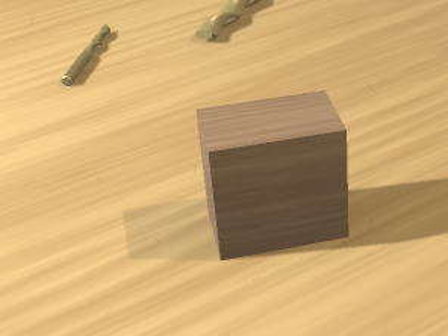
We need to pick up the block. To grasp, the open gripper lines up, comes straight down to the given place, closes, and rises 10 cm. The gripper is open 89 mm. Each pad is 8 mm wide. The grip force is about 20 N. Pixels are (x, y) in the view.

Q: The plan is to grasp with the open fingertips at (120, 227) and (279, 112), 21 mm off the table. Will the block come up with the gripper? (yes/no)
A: no
